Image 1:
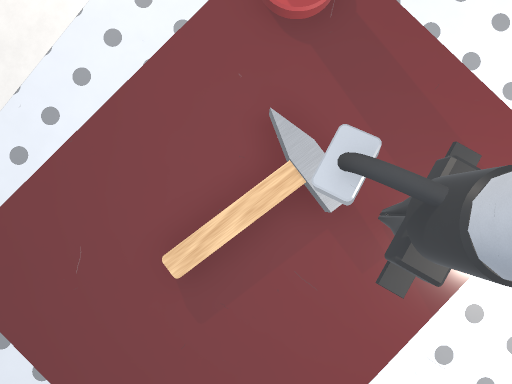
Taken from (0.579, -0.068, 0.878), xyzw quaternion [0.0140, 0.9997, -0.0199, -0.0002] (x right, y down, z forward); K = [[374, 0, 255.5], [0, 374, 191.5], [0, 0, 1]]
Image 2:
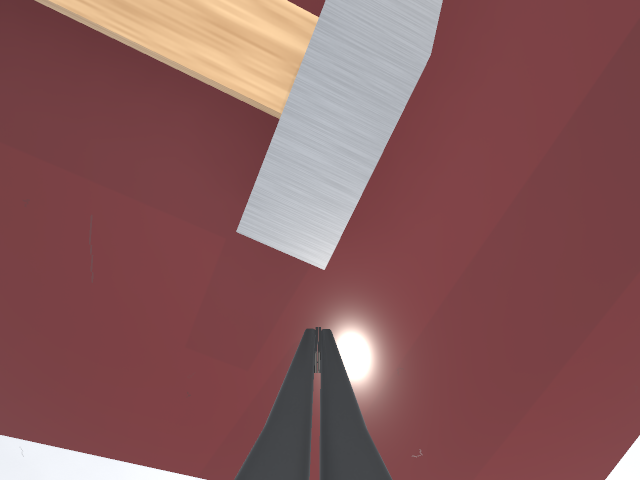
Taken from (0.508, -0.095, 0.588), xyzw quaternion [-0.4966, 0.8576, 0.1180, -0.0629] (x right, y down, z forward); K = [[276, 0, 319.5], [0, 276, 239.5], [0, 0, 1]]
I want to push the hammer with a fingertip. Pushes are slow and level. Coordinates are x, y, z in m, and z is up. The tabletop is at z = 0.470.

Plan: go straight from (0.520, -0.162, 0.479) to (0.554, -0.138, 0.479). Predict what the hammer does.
It slides, and turns counterclockwise by about 25° (seen from above).
